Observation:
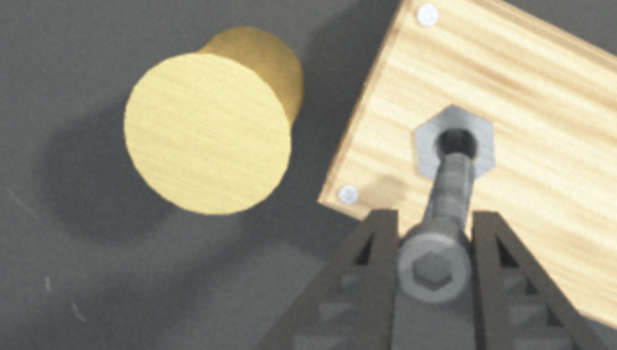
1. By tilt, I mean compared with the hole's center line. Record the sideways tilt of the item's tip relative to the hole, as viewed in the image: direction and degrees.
Right, 5°
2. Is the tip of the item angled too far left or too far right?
Too far right
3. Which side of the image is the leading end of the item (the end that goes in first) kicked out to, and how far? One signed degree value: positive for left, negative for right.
-5°
